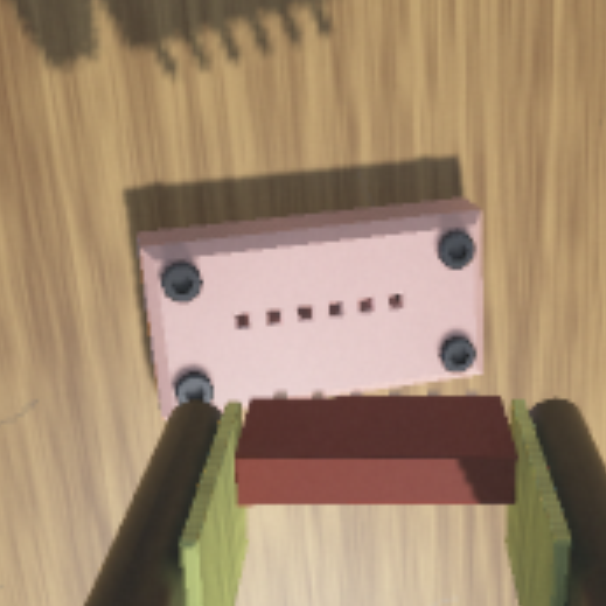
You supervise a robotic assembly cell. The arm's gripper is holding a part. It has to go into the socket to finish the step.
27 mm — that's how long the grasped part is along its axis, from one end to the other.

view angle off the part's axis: 21°
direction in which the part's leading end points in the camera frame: [-0.01, -0.36, 0.93]
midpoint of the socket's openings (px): [320, 311]
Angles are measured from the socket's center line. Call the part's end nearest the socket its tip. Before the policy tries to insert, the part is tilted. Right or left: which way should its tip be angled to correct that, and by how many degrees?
Left, 15 degrees
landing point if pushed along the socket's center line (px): [319, 310]
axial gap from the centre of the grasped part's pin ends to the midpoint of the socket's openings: 36.4 mm
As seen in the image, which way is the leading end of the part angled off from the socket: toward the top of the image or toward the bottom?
bottom
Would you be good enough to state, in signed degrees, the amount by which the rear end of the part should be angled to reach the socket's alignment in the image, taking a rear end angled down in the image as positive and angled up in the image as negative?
+2°
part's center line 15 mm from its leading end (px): [376, 440]
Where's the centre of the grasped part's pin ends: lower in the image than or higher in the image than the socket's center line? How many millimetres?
higher, 0.1 mm
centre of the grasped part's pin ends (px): [376, 395]
